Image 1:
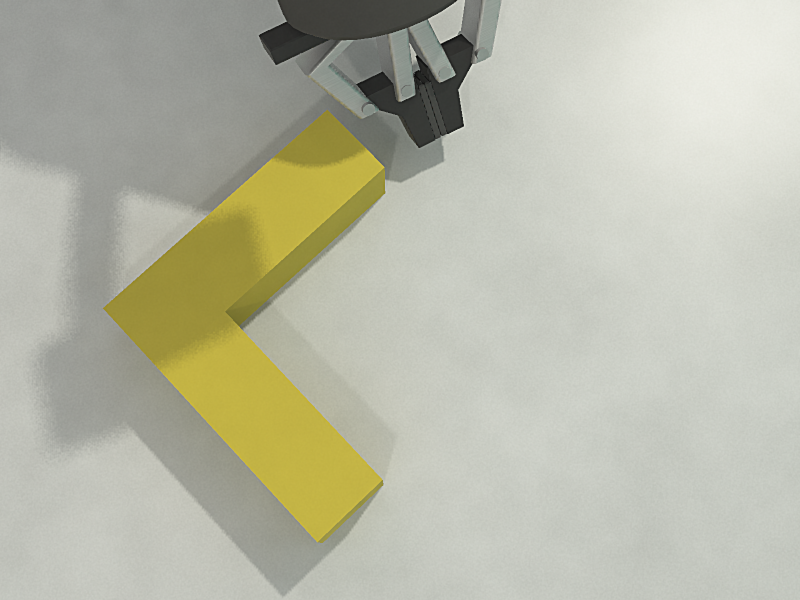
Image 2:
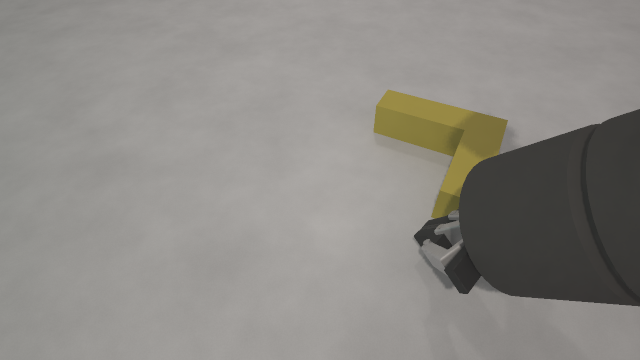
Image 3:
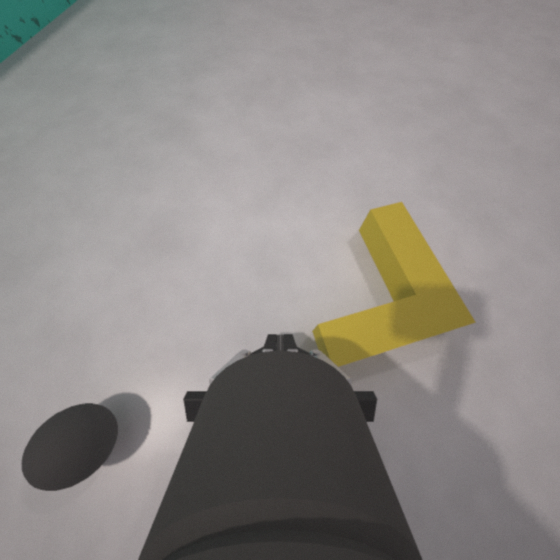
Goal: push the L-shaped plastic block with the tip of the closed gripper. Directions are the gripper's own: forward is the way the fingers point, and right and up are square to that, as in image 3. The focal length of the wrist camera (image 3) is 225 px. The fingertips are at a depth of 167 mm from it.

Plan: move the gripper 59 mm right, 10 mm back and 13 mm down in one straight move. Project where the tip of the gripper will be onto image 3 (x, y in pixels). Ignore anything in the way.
[362, 364]

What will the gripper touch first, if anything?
The L-shaped plastic block

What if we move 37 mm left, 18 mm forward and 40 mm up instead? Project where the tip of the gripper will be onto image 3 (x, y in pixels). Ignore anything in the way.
[232, 282]

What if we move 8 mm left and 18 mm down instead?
[269, 361]

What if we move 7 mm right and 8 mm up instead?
[289, 331]
